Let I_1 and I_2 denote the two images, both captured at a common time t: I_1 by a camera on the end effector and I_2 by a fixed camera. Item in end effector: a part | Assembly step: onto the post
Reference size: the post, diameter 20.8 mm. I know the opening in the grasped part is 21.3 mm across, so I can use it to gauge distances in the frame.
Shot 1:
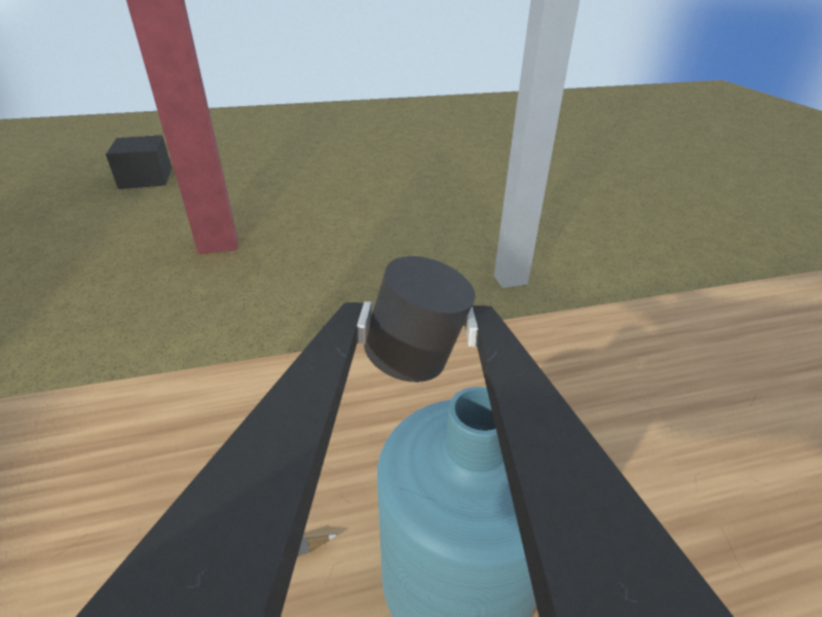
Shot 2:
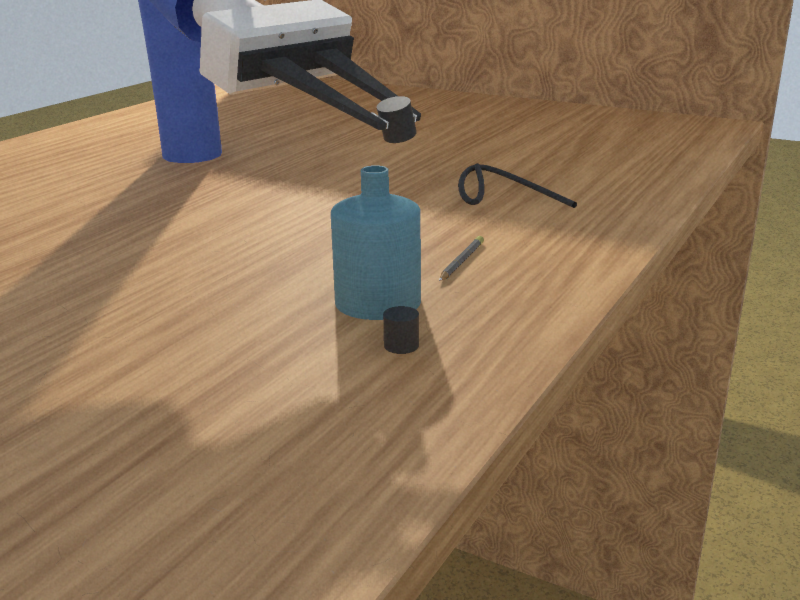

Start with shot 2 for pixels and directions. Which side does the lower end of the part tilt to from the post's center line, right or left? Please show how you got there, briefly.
Lower end at (400, 135)
20 mm back along its center line: (394, 110)
If it were straight, that would be at (399, 108)
The difference has a component of 5.1 px left
At about 1.36 px/mm, that's 5.1 / 1.36 = 3.7 mm
Its back end leans asin(3.7 / 20) = 11° that way, so its lower end points right
=> right
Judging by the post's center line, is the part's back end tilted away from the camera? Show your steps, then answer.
If it were straight, the part would be seen about 76° from end-on
It's seen about 65° from end-on
Its back end leans 76 - 65 = 11° towards the camera, so its lower end points away from the camera
=> no
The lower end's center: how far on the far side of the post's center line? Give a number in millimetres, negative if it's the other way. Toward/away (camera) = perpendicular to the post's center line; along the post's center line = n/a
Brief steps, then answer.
Shot 2: lower end at (400, 135), post at (374, 169)
Shot 1: lower end at (404, 351), post at (481, 409)
Let g be the gap along the axis, d the offset away from shot 2's camera, and s the offset to the right in shot 2
s ≈ 19.6 mm
In shot 2 it looks 24.7 mm out along the axis: 0.96 g + 0.28 d = 24.7
In shot 1 it looks 12.8 mm out along the axis: 0.67 g - 0.62 d + 0.39 s = 12.8
Solving: g = 21.4 mm, d = 14.8 mm
=> 14.8
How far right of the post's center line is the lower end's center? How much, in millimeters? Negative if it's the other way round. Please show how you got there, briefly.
Lower end at (400, 135), post at (374, 169)
Gap along the axis ≈ 21.4 mm
Pushed straight on, it lands at (400, 163)
Its miss has a component of 26.1 px right
Scale that way ≈ 1.33 px/mm
Offset = 26.1 / 1.33 = 19.6 mm
=> 19.6
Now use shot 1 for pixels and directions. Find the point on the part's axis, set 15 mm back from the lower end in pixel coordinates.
(419, 312)
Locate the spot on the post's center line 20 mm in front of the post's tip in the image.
(488, 363)
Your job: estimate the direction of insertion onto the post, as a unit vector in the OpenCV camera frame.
[-0.01, 0.80, 0.60]
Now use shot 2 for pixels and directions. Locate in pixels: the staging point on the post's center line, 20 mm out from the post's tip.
(373, 142)
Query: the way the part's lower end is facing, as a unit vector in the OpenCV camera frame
[0.20, 0.79, 0.58]
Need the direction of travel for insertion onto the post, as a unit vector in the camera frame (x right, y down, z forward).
[0.01, 0.91, 0.42]
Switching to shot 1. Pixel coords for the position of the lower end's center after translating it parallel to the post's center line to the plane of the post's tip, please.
(404, 401)
